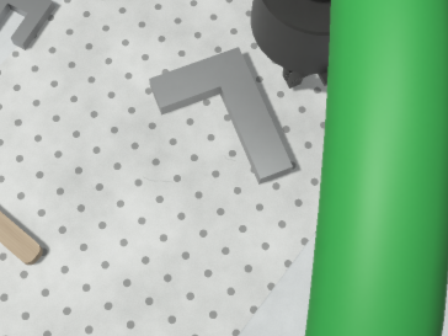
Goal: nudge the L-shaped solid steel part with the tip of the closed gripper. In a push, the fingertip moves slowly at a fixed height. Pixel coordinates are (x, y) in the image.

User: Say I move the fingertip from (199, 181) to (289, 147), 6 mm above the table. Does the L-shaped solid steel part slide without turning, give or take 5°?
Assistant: No
